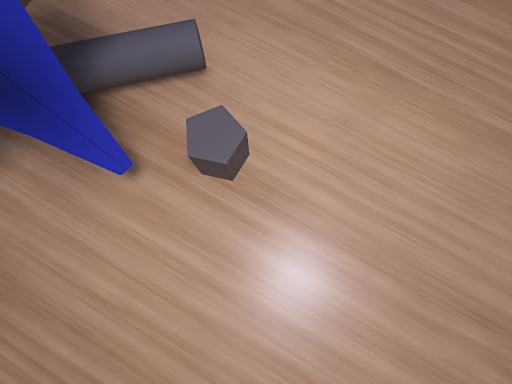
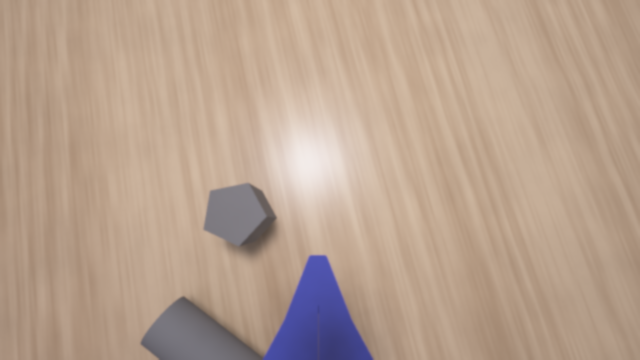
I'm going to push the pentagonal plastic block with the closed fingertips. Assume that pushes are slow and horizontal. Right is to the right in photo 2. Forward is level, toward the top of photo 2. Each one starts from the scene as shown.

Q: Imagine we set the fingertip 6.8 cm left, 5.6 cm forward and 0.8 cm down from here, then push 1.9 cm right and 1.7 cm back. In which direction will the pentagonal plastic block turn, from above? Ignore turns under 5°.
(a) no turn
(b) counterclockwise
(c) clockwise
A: c

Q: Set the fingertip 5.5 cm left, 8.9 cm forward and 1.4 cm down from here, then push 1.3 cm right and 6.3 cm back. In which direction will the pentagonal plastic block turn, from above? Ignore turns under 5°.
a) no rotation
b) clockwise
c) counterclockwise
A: b

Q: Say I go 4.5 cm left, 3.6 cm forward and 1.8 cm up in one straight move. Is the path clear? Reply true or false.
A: true
